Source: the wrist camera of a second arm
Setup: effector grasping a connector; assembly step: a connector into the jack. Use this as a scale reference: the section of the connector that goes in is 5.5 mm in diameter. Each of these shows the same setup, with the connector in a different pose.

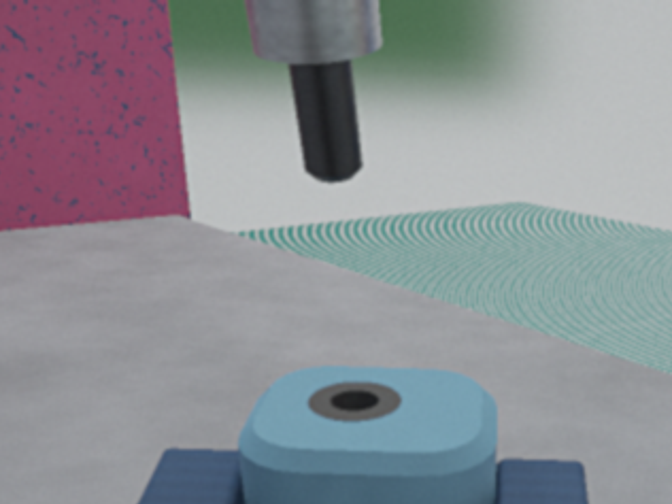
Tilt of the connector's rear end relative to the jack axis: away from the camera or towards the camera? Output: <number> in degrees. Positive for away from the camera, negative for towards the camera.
-8

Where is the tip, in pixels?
(334, 175)

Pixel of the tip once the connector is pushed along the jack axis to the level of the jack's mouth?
(350, 429)

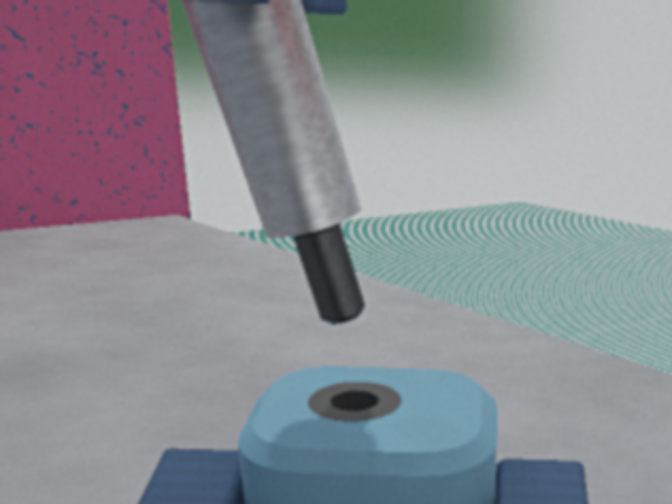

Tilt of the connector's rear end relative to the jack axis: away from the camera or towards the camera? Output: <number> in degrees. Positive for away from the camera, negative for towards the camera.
5

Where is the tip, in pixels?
(345, 318)

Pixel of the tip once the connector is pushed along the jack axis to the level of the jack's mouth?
(349, 387)
